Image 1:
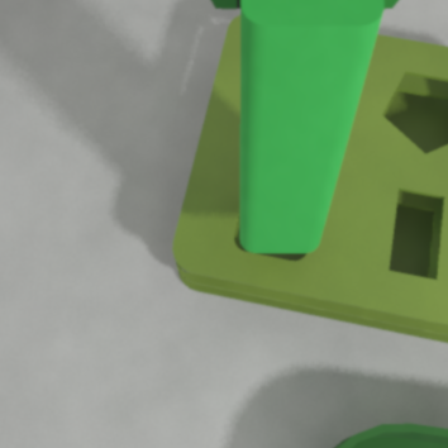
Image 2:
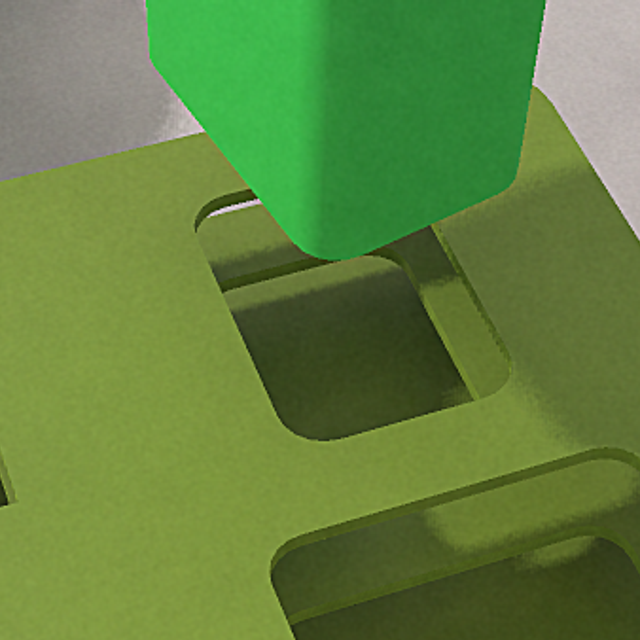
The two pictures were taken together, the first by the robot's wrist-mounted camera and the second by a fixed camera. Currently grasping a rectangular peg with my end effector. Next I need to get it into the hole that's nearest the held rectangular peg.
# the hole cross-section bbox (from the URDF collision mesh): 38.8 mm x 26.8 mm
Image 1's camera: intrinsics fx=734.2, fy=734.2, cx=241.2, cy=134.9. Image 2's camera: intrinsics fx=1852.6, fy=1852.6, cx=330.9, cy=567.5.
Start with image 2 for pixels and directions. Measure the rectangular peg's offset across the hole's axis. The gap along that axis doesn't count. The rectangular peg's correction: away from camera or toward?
Toward the camera.
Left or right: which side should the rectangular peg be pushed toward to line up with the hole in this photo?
right
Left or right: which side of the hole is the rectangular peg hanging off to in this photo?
left
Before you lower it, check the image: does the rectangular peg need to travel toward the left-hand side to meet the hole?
No
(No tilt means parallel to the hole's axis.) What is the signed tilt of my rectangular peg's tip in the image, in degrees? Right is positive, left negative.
-1.6°
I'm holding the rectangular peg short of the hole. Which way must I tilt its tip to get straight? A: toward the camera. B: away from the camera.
A
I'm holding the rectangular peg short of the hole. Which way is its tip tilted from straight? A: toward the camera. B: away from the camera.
B
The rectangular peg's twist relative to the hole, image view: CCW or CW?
CCW
